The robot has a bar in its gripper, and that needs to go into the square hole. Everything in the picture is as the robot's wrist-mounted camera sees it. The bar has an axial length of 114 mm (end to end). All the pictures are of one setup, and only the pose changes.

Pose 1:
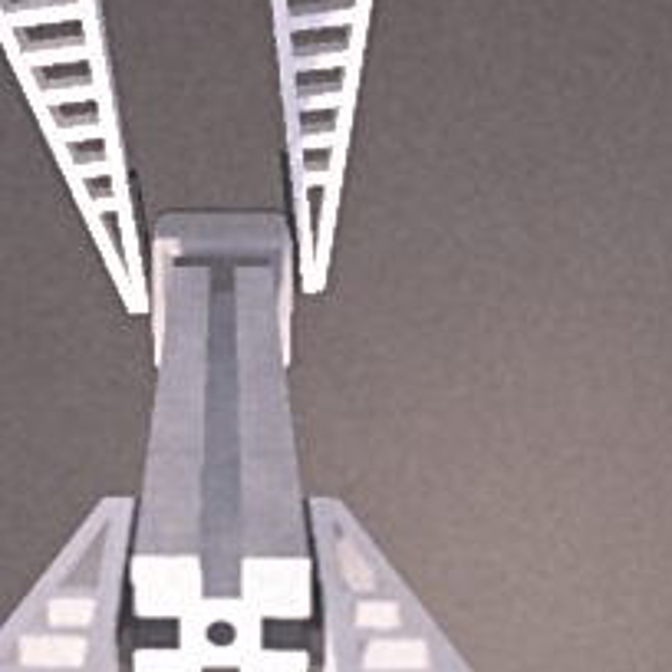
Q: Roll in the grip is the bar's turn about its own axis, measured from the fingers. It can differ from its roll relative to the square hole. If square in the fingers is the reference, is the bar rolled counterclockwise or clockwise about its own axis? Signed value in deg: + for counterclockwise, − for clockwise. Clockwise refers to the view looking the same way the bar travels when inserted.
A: 0.0
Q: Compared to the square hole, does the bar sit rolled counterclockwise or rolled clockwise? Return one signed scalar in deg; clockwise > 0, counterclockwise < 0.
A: 0.0
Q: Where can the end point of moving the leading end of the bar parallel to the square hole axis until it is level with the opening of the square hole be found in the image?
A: (222, 305)

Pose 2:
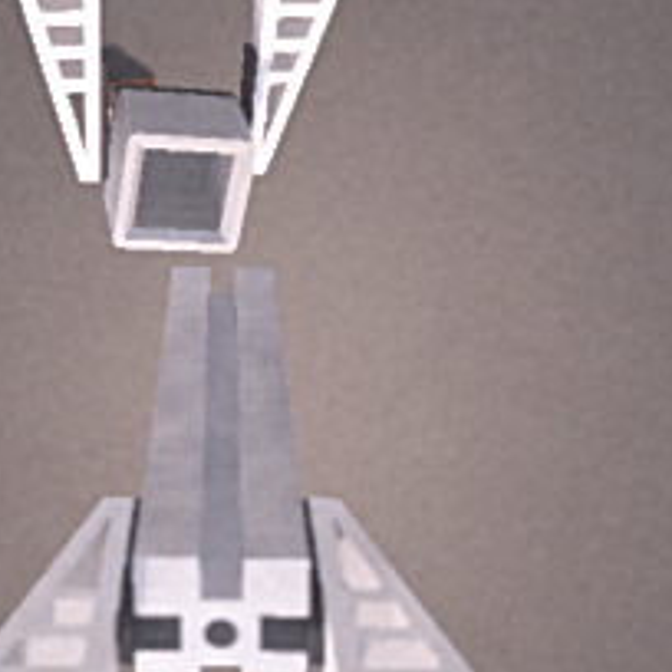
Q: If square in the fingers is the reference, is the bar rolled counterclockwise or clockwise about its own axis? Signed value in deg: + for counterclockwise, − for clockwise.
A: 0.0
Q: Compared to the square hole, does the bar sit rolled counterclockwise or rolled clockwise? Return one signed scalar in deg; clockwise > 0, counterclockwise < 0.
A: -8.4
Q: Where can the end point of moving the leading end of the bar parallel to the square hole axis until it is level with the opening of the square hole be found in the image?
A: (194, 227)

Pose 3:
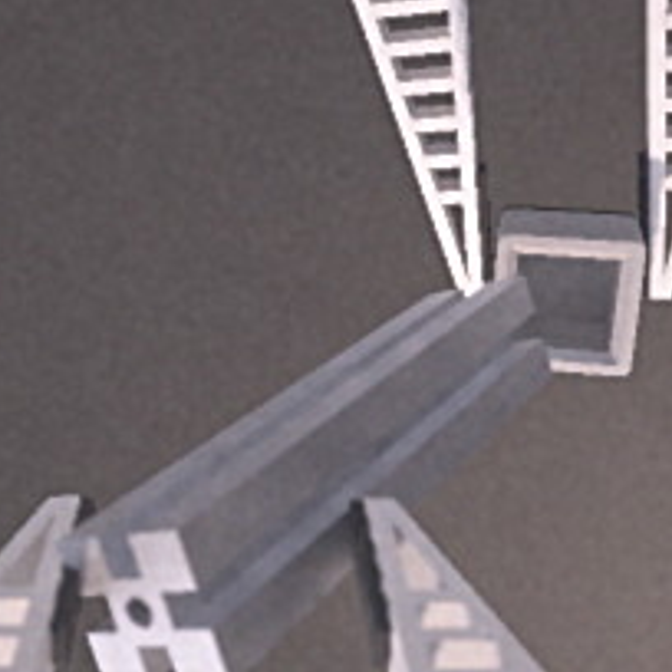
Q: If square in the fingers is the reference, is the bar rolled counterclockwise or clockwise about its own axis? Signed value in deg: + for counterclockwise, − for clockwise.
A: 22.1
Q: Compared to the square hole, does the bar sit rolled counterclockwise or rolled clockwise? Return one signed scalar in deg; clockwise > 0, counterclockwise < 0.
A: -22.1
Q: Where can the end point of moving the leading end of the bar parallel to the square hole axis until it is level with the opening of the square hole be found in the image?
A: (493, 300)
